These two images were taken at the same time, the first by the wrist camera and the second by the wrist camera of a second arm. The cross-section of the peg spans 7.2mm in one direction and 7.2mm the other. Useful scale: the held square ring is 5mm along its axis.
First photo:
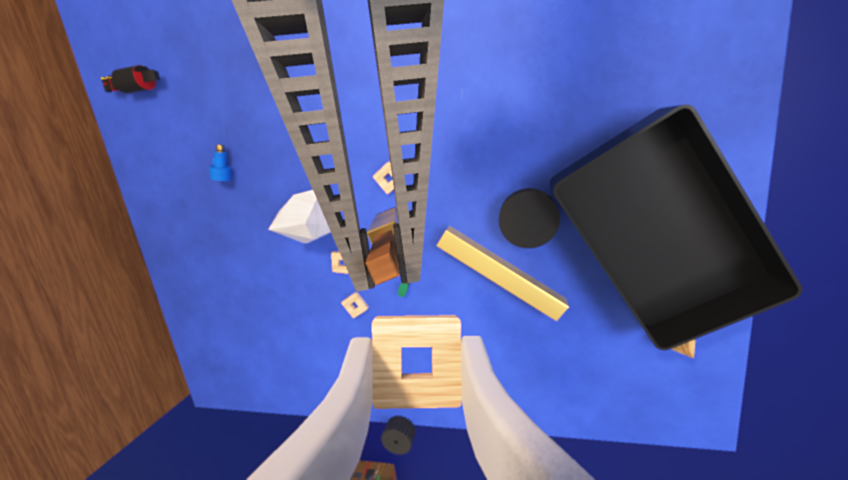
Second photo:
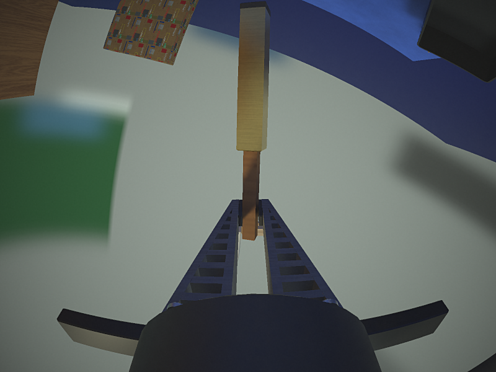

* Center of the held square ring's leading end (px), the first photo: x=416, y=357
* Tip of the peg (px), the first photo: x=382, y=269
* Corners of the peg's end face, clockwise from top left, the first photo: x=367, y=264, x=388, y=255, x=397, y=275, x=376, y=284
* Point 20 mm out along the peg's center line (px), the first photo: x=379, y=291
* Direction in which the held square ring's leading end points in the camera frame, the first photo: [-0.02, 0.04, 1.00]
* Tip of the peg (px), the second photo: x=249, y=237
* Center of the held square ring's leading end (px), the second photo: x=258, y=224
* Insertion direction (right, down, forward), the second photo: [0.03, -0.97, -0.26]
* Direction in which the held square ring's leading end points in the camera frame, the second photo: [0.05, -1.00, -0.05]
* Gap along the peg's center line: 3.1 mm
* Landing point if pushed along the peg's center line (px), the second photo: x=258, y=220
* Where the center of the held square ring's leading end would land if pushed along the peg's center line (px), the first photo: x=416, y=352

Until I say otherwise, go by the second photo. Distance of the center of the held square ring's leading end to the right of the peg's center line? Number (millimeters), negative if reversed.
+5.1

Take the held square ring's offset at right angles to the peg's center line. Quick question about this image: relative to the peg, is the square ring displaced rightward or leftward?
It's displaced rightward.

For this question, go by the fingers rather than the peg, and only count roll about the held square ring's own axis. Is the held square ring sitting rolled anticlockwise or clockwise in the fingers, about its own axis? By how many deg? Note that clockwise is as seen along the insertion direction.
0 degrees

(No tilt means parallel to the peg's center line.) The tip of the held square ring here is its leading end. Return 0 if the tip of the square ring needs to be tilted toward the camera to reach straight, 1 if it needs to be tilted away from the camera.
0

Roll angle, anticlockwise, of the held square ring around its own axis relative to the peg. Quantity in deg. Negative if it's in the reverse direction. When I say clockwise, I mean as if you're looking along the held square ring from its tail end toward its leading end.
-22

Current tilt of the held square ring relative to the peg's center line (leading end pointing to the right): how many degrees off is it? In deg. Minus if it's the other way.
+1

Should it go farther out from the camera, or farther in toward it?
Farther in toward the camera, 26.1 mm.

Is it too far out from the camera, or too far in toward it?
Too far out from the camera, 26.1 mm.

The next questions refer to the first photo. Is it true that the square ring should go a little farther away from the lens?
No

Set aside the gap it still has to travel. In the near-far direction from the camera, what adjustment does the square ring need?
Move it nearer the camera.
